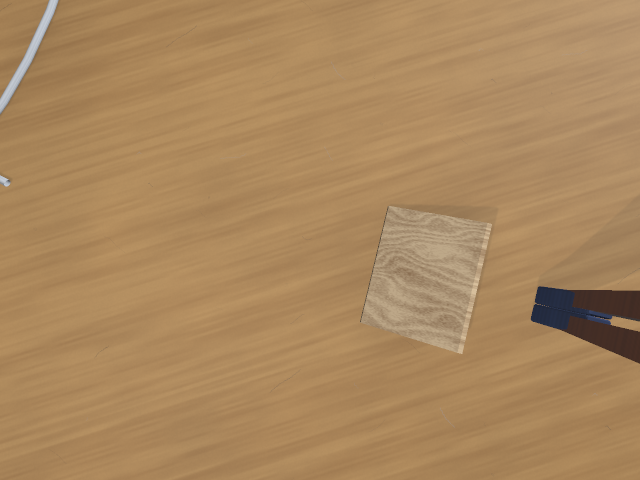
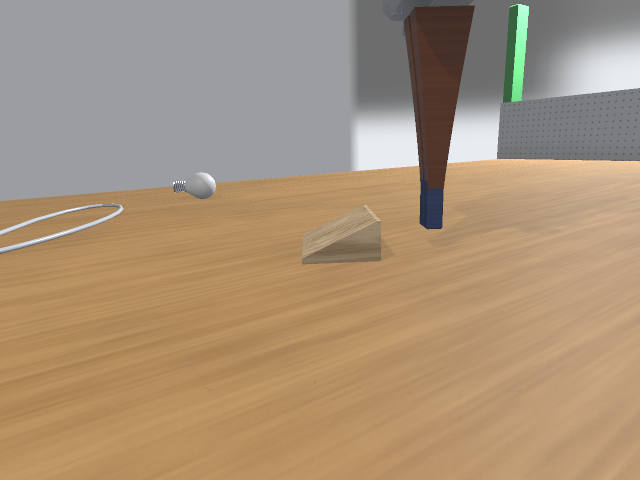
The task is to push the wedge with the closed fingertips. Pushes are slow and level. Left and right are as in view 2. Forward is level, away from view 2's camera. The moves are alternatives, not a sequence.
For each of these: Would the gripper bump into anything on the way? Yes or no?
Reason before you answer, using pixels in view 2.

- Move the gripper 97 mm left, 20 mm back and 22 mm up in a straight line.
Path of the gripper's tip: (430, 226) to (255, 199)
Height above the table: 12 mm to 33 mm
After 31 mm, a finger hits the wedge at (371, 211).
Answer: Yes

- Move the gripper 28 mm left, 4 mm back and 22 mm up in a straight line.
Path of the gripper's tip: (430, 226) to (383, 190)
Height above the table: 12 mm to 34 mm
Nothing is in the way.
Answer: No
